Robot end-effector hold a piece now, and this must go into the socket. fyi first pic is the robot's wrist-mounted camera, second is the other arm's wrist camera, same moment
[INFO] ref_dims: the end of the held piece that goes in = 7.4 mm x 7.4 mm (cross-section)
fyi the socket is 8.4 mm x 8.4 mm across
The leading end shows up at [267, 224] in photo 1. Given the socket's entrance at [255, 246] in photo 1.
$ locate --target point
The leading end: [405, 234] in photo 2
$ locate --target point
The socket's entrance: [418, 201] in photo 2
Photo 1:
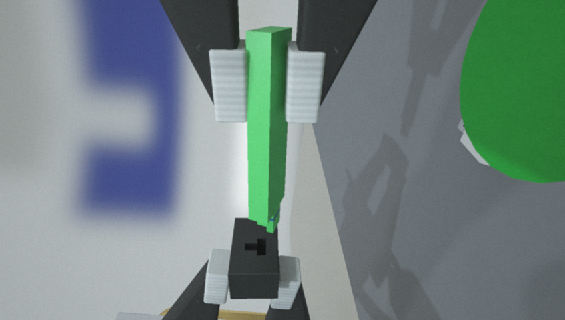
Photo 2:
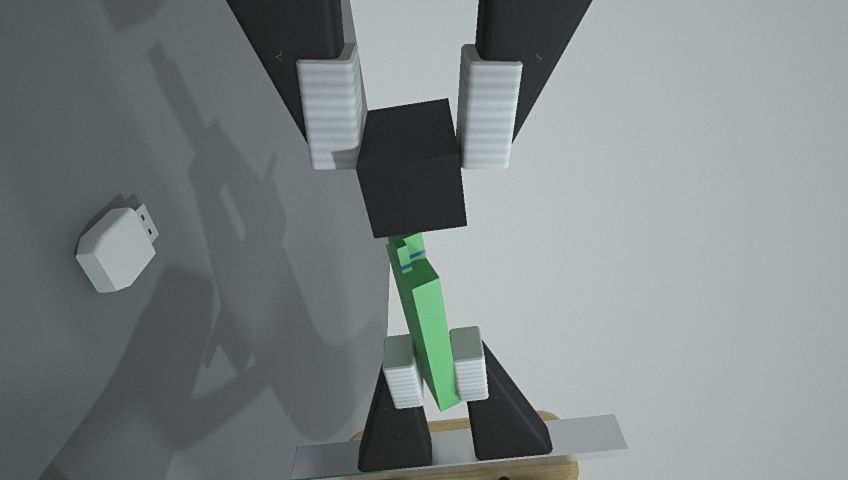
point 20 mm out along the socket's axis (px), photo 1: [254, 209]
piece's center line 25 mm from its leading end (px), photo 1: [268, 168]
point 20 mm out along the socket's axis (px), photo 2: [431, 270]
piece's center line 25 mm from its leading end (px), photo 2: [420, 302]
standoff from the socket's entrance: 10 mm
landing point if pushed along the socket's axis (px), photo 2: [398, 199]
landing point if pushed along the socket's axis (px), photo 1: [267, 242]
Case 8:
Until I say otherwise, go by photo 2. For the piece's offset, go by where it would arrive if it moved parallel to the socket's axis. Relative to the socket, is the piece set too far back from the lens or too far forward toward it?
Too far back from the lens, 3 mm.
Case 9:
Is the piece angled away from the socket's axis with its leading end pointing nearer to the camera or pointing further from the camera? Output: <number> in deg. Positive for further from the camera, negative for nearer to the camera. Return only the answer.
-6
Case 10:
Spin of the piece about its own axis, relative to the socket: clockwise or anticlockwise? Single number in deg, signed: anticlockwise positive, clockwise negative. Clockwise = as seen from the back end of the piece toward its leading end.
-22
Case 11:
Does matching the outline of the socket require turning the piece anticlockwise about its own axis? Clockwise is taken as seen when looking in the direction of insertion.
yes
